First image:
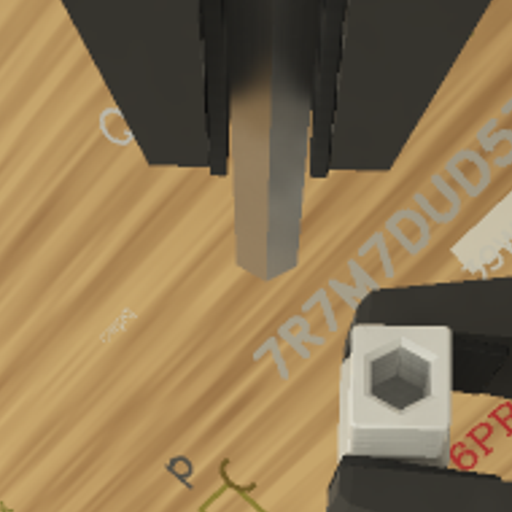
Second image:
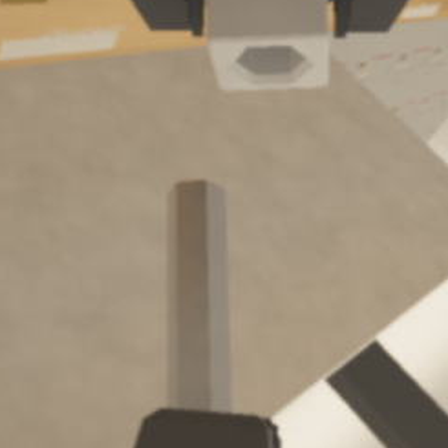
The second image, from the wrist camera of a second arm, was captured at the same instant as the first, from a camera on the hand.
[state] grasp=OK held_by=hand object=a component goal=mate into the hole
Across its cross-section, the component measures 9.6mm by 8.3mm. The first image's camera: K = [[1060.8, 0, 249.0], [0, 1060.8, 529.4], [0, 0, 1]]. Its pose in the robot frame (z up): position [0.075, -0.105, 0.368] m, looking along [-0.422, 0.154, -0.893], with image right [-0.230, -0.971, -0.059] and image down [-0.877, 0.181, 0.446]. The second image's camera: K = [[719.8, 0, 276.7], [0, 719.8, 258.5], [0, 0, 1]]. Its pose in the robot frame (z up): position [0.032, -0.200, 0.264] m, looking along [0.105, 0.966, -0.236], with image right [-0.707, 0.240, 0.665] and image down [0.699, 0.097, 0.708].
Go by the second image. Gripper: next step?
Swing the component's rear end 2° left and 4° away from the camera, pivoting on its tip. Move the component 10.9 mm right and 20.8 mm toward the camera. Then slide it straight in.
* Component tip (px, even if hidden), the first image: (266, 251)
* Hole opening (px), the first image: (401, 375)
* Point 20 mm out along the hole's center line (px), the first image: (411, 311)
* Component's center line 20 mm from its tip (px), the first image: (268, 172)
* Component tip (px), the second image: (196, 188)
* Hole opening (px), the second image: (270, 66)
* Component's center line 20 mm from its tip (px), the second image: (198, 309)
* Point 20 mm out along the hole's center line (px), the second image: (271, 204)
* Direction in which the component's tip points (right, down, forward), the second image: [-0.05, -0.95, 0.30]
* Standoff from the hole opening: 10.8 mm
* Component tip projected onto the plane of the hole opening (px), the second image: (197, 126)
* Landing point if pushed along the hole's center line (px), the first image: (270, 288)
